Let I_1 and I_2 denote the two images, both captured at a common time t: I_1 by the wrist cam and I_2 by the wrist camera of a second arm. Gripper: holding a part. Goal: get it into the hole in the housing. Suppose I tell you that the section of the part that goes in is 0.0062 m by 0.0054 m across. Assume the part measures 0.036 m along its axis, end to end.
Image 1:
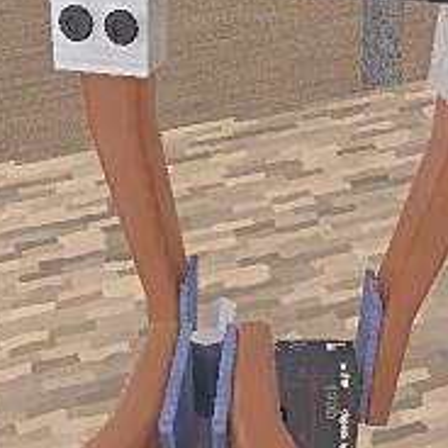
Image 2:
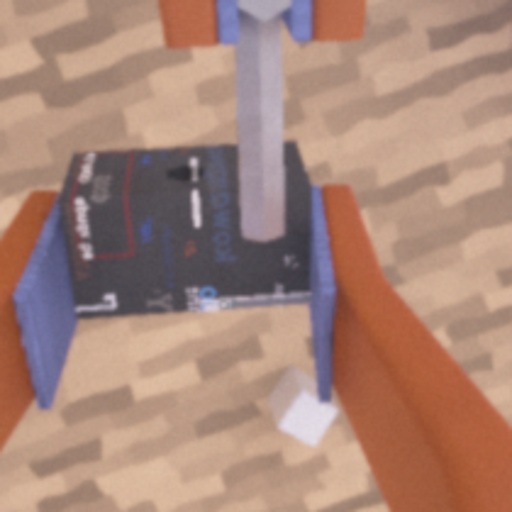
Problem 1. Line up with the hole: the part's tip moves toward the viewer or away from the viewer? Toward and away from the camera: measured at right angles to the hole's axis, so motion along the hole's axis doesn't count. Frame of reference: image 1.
Away
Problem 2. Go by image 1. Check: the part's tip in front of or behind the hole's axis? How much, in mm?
In front, 27.4 mm
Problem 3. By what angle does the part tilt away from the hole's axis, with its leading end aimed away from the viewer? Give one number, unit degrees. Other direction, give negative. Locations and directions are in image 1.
0
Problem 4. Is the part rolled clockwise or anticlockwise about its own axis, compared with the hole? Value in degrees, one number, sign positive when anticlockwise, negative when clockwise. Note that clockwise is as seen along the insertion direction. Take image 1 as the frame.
0
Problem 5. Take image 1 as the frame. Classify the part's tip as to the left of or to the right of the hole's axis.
Left
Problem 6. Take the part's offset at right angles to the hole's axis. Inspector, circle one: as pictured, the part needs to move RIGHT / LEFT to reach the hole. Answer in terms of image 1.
Right
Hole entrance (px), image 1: (273, 415)
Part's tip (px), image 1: (223, 309)
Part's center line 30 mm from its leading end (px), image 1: (212, 386)
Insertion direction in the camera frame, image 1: [-0.01, -0.56, 0.83]
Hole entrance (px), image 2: (185, 172)
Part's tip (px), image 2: (262, 232)
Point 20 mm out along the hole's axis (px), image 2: (176, 51)
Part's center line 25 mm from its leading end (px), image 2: (257, 42)
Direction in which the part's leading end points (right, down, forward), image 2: [0.02, 0.88, 0.47]
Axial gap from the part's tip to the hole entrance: 2.9 mm
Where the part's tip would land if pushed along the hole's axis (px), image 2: (263, 251)
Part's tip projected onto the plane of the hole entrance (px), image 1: (224, 303)
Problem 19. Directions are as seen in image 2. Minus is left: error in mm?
10.7 mm
